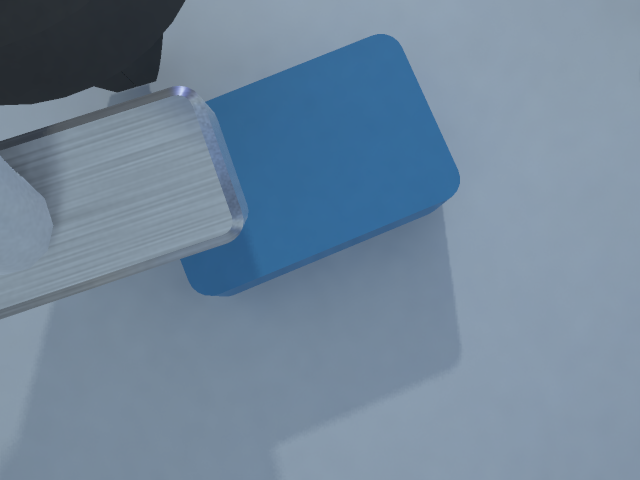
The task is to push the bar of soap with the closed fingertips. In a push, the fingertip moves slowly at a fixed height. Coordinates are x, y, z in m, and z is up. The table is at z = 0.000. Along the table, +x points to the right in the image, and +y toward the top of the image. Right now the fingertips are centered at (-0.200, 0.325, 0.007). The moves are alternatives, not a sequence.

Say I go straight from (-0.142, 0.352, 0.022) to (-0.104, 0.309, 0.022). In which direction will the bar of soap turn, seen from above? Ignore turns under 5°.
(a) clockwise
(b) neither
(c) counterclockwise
a

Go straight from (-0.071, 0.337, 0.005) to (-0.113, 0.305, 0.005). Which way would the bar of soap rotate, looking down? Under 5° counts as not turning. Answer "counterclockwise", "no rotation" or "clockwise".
no rotation

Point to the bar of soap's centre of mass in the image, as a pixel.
(299, 171)
